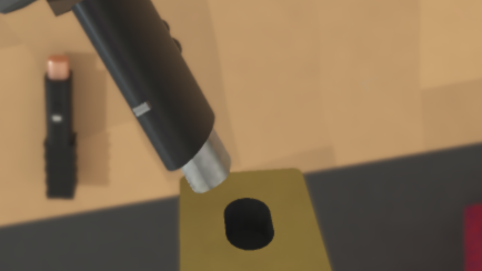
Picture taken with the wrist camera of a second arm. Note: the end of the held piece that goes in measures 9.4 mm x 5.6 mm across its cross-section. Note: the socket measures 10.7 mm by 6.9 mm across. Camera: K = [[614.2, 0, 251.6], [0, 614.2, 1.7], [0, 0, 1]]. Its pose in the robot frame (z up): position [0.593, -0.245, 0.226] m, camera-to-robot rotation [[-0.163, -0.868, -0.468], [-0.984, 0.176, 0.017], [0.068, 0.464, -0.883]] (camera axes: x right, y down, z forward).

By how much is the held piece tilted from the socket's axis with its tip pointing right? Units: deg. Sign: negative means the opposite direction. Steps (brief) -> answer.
Tip at (213, 175)
20 mm back along its center line: (142, 51)
If it were straight, that would be at (211, 46)
The difference has a component of 72.8 px left
At about 7.62 px/mm, that's 72.8 / 7.62 = 9.6 mm
Its back end leans asin(9.6 / 20) = 29° that way, so its tip points right
So: 29
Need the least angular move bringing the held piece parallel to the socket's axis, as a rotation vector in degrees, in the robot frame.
[-6, -16, -28]
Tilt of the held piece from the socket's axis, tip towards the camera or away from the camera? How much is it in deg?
Towards, 17 degrees
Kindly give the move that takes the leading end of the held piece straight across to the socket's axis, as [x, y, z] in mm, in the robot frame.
[-0.8, -4.8, 0.2]
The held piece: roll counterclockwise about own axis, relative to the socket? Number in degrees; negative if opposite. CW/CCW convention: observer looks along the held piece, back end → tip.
-5
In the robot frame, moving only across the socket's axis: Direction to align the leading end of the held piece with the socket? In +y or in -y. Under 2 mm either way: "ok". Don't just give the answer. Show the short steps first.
Move right ≈ 4.8 mm, along [-0.17, -0.98, 0.03]
Move away from the camera ≈ 0.0 mm, along [-0.10, -0.01, -0.99]
y: 4.8 × -0.98 + 0.0 × -0.01 = -4.7 mm
So: -y
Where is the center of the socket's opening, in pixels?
(248, 222)
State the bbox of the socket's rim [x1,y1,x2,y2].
[223, 197, 274, 250]
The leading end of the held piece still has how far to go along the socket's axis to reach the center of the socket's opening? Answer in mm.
8.3 mm
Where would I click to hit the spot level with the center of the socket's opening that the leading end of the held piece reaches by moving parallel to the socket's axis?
(215, 223)
